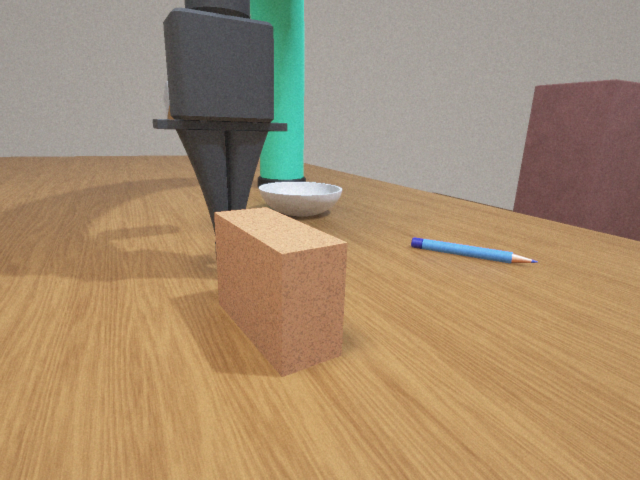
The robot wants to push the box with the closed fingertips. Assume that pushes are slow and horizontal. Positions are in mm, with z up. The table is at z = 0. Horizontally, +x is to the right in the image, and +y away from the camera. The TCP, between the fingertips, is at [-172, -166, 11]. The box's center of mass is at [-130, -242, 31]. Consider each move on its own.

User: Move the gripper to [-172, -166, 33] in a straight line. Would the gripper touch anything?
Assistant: No.

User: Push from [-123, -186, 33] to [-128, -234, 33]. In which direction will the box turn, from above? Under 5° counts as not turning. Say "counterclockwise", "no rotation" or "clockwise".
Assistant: counterclockwise

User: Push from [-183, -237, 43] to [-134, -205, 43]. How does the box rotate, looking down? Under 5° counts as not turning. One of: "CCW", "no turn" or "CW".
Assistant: CW
